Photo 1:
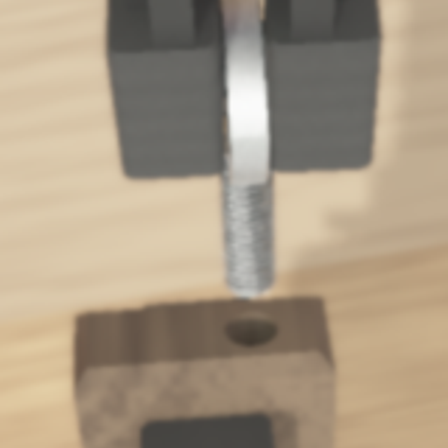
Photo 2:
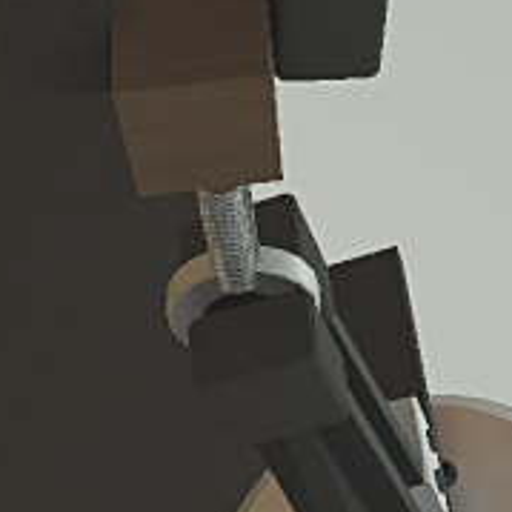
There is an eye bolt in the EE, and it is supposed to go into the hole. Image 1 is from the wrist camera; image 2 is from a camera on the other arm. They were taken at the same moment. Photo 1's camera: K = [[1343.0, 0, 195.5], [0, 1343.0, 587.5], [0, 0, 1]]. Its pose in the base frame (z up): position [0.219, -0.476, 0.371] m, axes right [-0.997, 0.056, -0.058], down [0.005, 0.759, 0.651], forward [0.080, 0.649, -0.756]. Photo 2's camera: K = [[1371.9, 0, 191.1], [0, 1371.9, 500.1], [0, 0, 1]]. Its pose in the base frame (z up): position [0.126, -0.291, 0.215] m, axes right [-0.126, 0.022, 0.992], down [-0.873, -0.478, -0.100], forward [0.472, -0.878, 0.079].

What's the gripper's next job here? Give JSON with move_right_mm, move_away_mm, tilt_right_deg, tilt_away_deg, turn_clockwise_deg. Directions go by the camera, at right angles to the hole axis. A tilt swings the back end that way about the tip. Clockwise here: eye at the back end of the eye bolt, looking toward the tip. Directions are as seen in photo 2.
{"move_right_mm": 0.0, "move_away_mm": 0.0, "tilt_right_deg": 0, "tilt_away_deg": 0, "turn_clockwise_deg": 0}
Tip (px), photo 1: x=250, y=281
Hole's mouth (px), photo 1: x=251, y=329
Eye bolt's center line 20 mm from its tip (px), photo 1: x=244, y=120
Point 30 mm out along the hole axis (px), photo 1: x=243, y=91
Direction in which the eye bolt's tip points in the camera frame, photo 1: [0.06, 0.65, 0.76]
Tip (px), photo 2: x=220, y=174
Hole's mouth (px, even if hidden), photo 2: x=213, y=130
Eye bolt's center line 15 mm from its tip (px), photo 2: x=235, y=261
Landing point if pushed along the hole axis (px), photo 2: x=213, y=130
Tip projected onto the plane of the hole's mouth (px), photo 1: x=251, y=329
